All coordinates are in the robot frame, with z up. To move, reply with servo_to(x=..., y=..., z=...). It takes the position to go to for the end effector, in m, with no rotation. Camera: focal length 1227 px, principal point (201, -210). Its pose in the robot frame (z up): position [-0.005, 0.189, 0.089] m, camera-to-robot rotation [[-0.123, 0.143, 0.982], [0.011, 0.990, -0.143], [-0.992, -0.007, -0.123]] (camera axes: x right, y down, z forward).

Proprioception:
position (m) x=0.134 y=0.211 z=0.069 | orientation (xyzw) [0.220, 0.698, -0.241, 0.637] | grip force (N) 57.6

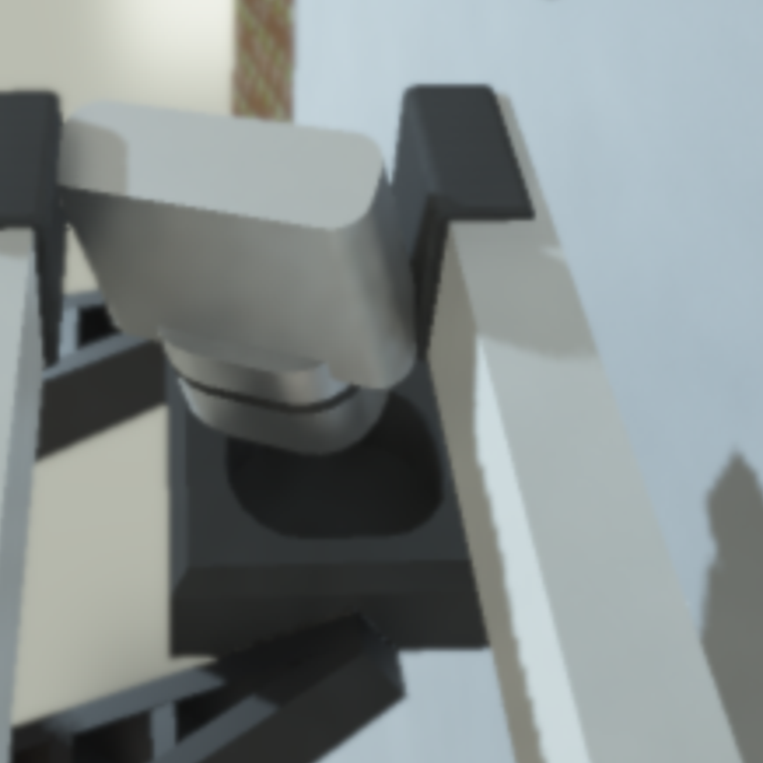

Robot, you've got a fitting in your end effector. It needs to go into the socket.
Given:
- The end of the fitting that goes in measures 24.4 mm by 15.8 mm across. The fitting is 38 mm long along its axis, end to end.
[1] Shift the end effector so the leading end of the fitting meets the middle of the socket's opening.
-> servo_to(x=0.140, y=0.222, z=0.062)

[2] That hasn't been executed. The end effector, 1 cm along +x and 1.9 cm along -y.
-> servo_to(x=0.144, y=0.192, z=0.069)
